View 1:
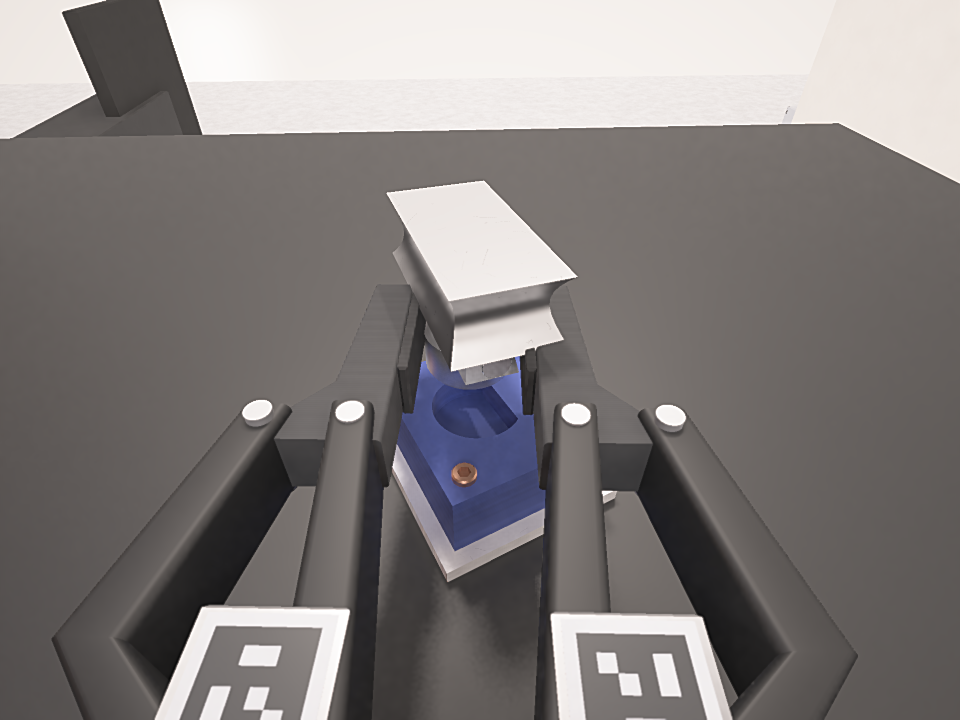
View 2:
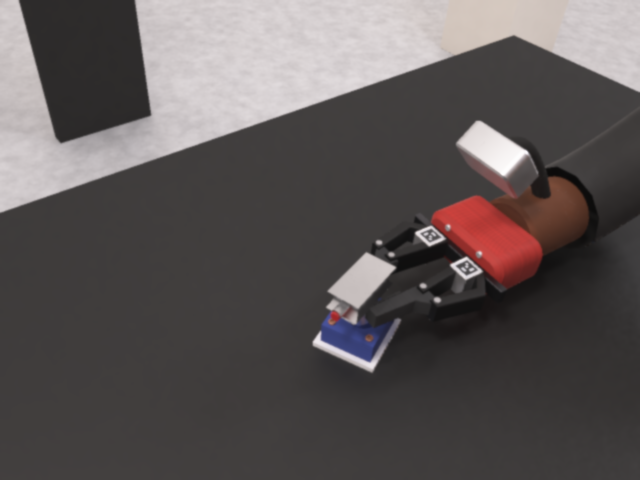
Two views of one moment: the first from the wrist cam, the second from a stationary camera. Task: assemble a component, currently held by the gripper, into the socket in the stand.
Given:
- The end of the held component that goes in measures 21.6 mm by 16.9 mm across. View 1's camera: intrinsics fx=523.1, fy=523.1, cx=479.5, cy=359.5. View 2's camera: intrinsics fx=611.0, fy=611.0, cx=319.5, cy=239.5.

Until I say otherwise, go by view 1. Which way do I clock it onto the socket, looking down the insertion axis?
Counterclockwise

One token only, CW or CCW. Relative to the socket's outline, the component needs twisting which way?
CCW

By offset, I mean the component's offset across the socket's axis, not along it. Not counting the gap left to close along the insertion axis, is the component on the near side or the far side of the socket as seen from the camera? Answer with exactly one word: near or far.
far

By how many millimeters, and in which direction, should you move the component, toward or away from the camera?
6.5 mm toward the camera

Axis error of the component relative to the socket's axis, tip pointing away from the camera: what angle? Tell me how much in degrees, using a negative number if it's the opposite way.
-0.3

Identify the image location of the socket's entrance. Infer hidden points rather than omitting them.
[476, 404]

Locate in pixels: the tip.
[469, 361]

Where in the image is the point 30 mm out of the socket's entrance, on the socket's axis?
[476, 304]

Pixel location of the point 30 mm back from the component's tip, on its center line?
[469, 253]

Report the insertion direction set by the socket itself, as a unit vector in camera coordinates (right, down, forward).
[0.00, 0.76, 0.64]

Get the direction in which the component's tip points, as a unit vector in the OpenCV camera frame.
[-0.01, 0.77, 0.64]

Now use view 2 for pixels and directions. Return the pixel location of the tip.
[357, 314]

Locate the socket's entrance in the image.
[362, 316]

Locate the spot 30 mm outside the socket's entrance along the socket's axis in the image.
[366, 288]

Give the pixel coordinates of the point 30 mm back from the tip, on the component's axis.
[361, 284]

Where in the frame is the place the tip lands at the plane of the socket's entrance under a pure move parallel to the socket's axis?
[356, 322]

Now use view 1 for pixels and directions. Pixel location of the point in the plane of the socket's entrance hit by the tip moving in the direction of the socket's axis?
[469, 386]
